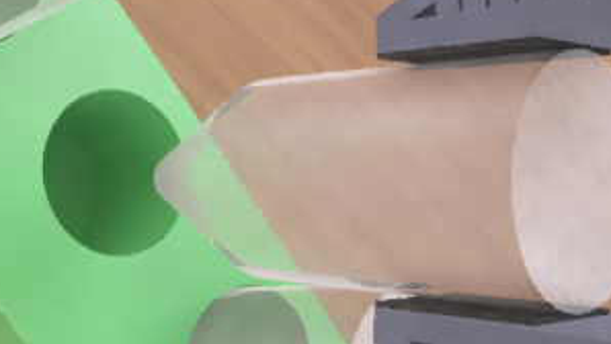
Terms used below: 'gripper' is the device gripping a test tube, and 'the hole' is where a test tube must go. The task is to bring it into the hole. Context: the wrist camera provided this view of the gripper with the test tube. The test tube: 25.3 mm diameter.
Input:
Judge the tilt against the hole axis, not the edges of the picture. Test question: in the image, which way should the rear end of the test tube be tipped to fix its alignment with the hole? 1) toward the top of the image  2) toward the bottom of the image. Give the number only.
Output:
1

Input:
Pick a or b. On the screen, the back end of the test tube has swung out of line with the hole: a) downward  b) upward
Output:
a

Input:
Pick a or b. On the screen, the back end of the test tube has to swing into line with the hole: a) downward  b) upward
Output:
b

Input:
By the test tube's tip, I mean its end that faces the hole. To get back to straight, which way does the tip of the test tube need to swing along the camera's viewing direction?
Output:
Away from the camera

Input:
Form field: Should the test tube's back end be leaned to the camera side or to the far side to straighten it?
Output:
The back end should be leaned 2° to the camera side.

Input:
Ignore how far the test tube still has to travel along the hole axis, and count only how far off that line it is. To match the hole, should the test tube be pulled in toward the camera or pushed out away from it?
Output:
Pulled in

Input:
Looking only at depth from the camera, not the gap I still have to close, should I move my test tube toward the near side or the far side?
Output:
Toward the near side.

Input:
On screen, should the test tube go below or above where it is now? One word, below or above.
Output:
above
